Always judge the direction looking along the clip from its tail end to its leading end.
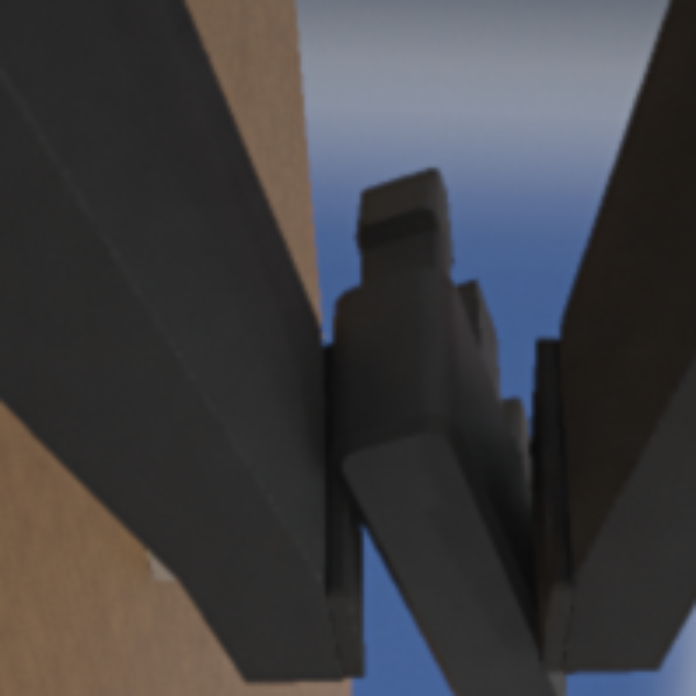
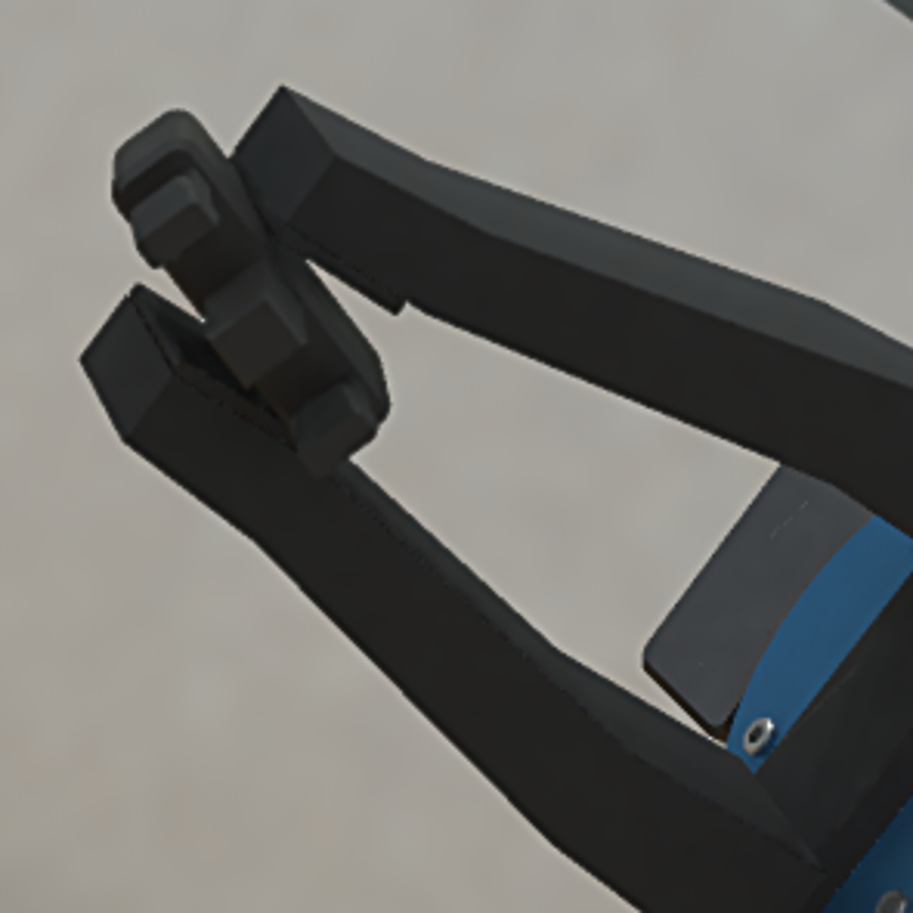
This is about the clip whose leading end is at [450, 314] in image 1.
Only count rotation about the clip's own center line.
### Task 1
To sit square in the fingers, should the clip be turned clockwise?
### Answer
yes

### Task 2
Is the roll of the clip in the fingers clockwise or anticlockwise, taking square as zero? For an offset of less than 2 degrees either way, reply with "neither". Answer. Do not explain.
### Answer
anticlockwise
